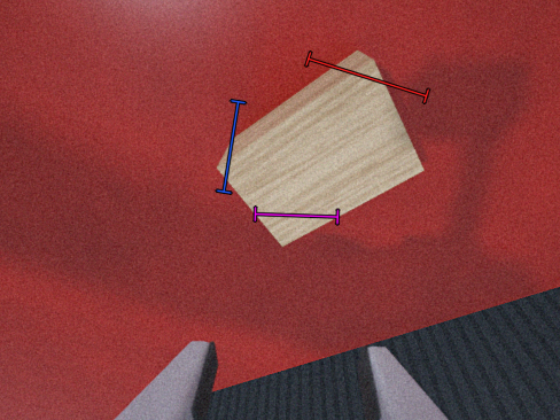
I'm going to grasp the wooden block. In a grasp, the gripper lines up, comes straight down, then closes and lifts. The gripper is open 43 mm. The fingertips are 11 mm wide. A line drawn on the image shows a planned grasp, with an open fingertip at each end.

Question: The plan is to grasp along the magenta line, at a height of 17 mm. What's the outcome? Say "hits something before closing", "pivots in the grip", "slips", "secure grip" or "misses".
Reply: slips
